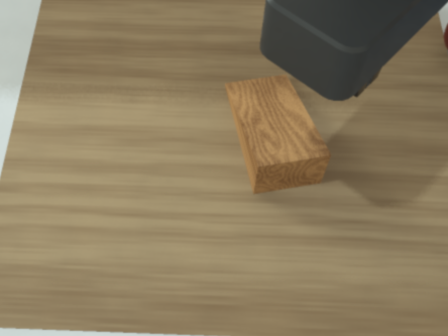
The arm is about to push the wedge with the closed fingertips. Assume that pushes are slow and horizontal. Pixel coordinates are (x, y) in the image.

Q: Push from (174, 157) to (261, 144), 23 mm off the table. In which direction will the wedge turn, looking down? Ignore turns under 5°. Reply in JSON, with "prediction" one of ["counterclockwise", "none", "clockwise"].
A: {"prediction": "counterclockwise"}
